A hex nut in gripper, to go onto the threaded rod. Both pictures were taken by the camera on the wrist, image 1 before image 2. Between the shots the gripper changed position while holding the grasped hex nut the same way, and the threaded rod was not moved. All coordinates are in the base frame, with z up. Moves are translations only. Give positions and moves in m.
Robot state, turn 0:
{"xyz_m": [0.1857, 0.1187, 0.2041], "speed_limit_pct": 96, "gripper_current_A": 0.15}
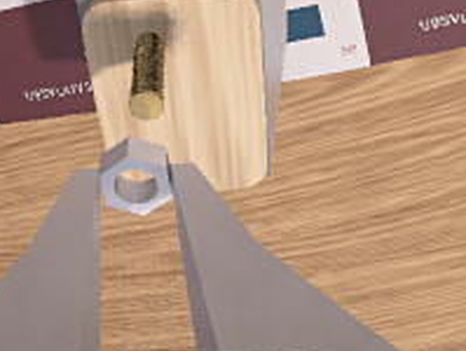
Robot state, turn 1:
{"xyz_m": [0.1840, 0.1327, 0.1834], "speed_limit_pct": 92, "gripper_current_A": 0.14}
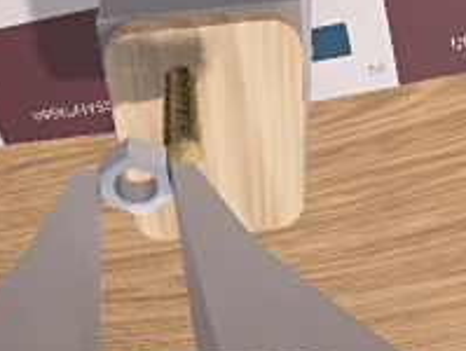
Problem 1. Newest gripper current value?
0.14 A
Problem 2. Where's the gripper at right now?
[0.1840, 0.1327, 0.1834]
